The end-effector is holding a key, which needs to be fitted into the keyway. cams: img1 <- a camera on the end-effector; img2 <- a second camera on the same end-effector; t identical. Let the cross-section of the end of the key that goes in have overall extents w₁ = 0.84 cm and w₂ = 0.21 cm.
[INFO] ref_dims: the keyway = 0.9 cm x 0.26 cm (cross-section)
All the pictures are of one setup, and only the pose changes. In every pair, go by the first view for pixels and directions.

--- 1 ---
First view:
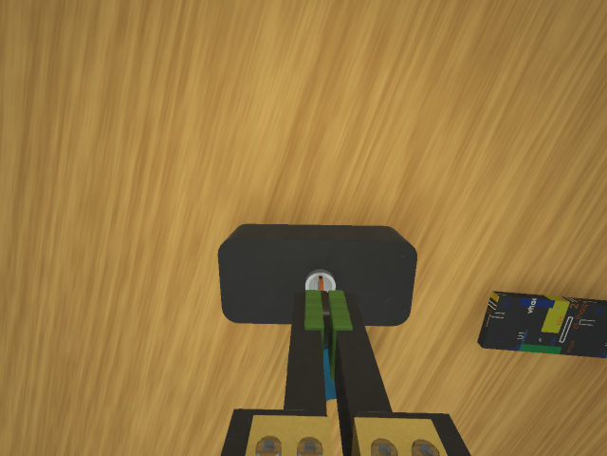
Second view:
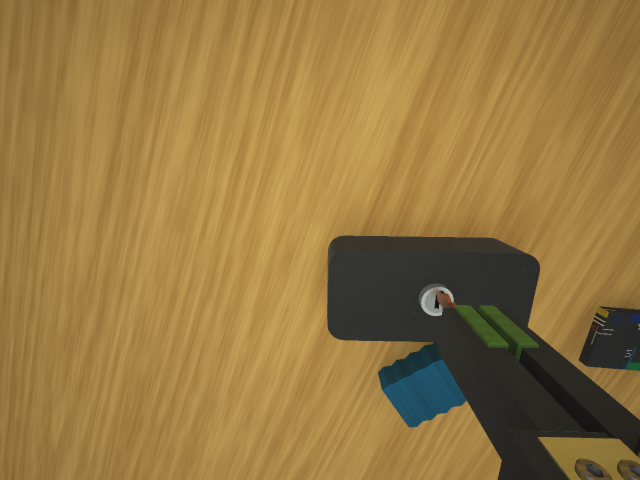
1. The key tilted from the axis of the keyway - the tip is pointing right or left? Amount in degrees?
0 degrees
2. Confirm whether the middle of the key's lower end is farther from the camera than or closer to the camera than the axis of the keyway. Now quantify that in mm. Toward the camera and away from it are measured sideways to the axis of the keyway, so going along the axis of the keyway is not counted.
Closer, 6.3 mm
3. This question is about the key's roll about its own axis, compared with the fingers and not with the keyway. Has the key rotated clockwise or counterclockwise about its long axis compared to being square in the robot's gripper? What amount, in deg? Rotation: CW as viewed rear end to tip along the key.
0 degrees
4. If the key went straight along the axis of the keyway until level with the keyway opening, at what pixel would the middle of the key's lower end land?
(320, 277)
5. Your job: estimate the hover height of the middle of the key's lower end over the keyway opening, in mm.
1.1 mm

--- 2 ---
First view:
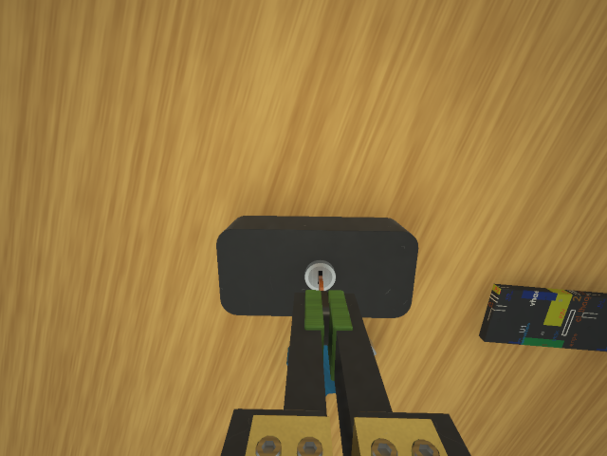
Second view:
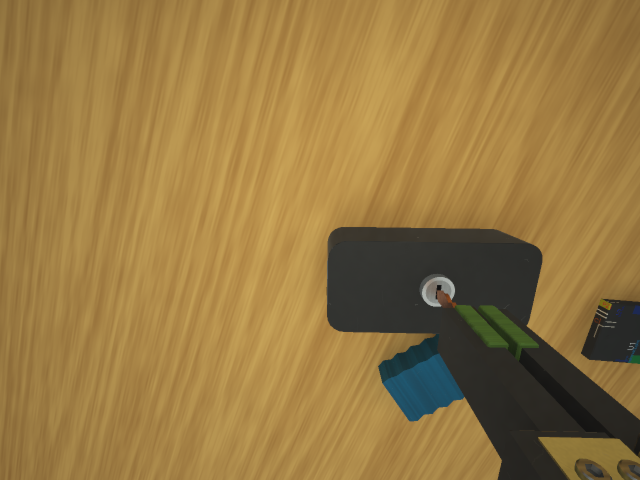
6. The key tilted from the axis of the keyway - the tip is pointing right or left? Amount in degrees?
0 degrees
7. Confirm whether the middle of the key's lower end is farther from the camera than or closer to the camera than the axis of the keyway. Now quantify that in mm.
0.0 mm
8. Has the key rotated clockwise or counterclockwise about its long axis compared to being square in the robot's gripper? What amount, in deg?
0 degrees
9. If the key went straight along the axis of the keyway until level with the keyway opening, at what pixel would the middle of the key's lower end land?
(320, 277)
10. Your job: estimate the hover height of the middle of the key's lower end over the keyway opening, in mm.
0.4 mm

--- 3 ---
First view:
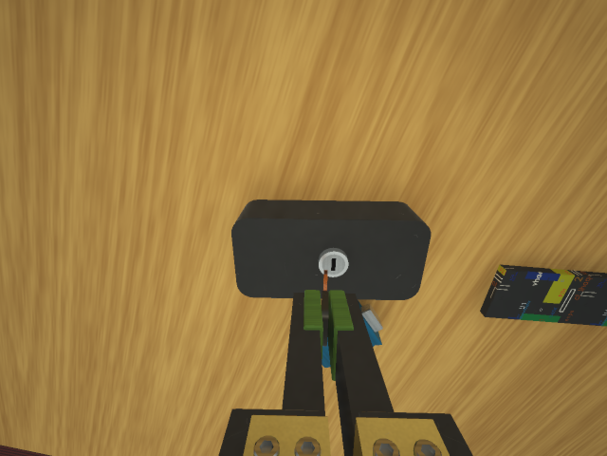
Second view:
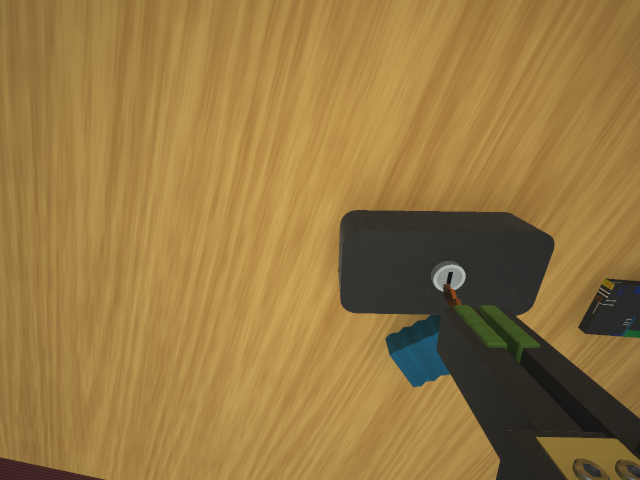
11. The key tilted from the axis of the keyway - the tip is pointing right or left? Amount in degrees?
Right, 4 degrees
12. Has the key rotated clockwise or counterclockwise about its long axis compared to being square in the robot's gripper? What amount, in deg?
0 degrees
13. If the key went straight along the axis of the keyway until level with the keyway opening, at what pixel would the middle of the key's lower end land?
(324, 264)
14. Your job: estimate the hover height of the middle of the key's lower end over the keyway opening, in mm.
7.8 mm

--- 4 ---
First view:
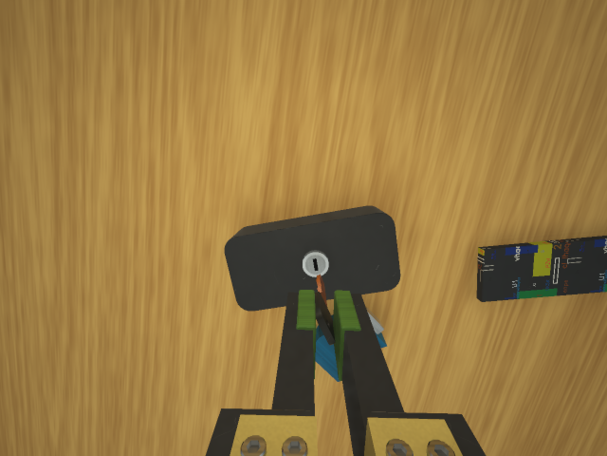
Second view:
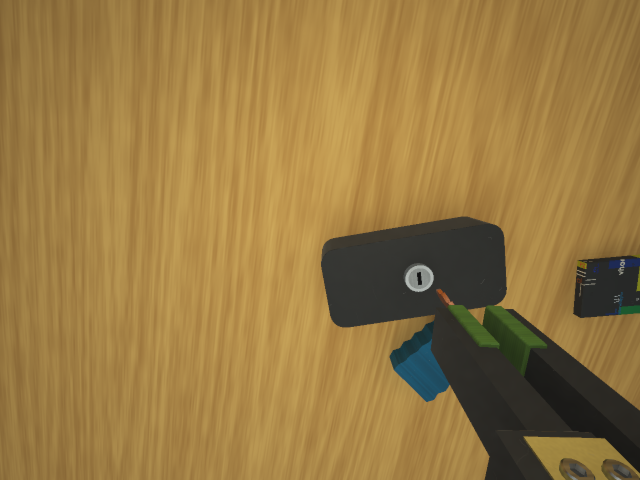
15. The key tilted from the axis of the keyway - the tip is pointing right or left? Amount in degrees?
Left, 1 degree
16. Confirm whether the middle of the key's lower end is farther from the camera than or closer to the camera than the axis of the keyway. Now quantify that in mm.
Closer, 2.6 mm
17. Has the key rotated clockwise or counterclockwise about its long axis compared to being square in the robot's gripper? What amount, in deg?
Counterclockwise, 25 degrees
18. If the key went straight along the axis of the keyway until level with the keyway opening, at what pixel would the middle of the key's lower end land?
(318, 261)
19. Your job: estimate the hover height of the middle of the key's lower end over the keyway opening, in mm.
27.9 mm
